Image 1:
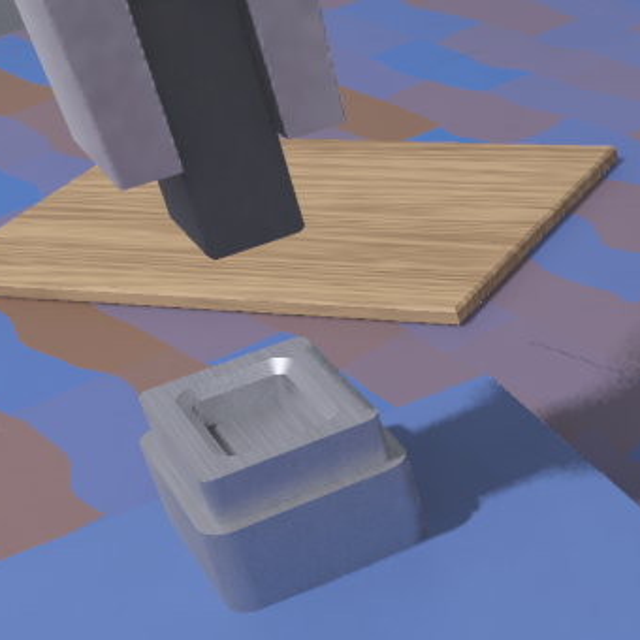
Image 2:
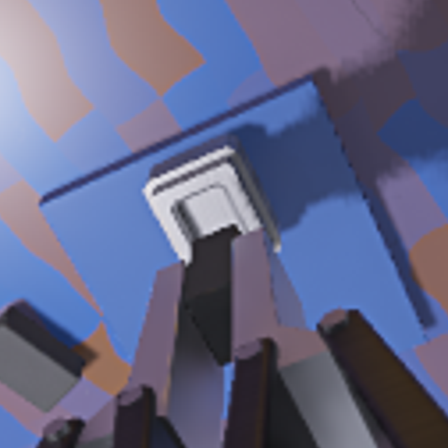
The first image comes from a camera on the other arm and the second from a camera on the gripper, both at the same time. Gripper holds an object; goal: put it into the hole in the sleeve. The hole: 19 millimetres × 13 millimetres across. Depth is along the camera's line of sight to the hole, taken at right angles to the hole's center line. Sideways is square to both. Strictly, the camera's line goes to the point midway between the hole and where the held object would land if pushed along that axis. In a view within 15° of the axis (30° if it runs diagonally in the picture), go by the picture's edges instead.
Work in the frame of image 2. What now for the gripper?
Move the object 4.3 mm left and 2.0 mm farther from the camera. Then guide it straight in.
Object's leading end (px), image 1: (237, 224)
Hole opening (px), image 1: (255, 404)
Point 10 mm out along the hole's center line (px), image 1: (232, 335)
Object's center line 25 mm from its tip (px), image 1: (171, 18)
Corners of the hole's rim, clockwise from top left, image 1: (184, 394), (279, 360), (329, 414), (229, 452)
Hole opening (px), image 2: (213, 227)
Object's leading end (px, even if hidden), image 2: (229, 262)
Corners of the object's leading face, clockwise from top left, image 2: (192, 241), (234, 223), (265, 282), (223, 299)
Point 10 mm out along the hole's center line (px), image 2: (212, 244)
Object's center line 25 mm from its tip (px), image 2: (227, 315)
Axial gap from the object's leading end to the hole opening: 23.5 mm
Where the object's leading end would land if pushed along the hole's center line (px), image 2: (230, 221)
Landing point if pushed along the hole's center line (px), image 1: (291, 392)
